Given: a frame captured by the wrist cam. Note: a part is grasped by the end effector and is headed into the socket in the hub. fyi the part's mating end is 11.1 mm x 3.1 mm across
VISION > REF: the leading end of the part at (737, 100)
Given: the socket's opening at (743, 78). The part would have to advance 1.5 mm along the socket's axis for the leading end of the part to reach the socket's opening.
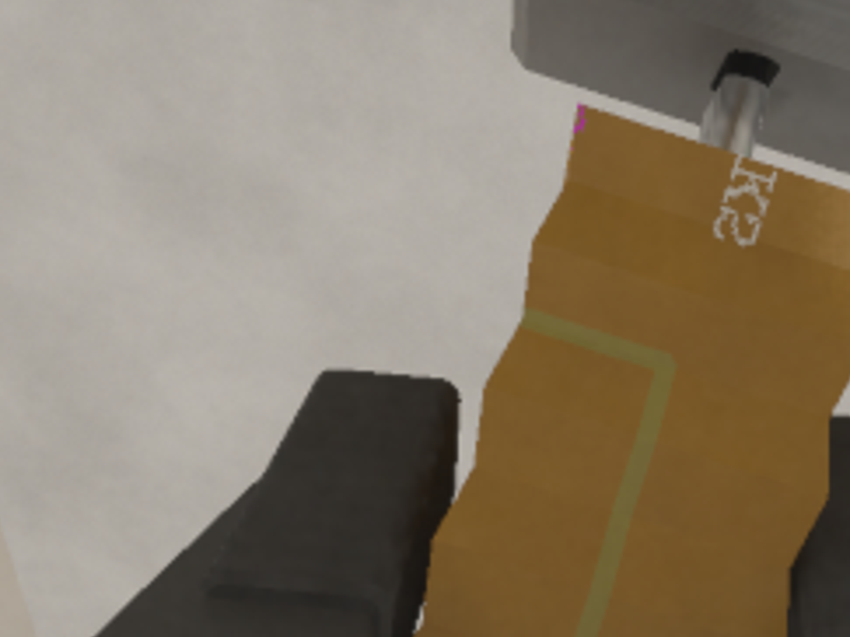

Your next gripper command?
It's lined up and straight, so push it straight in.
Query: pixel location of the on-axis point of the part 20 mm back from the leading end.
(645, 401)
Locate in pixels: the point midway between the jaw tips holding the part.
(613, 457)
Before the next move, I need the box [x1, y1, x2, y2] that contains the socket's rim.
[710, 49, 780, 103]
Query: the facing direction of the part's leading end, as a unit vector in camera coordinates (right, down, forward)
[0.30, -0.92, 0.25]
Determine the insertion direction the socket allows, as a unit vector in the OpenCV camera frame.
[0.30, -0.92, 0.25]
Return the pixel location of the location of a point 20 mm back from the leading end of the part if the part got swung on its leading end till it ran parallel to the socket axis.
(645, 401)
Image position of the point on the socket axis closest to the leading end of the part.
(737, 99)
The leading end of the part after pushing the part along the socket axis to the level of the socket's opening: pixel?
(743, 78)
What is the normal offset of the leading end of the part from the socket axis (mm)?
0.1
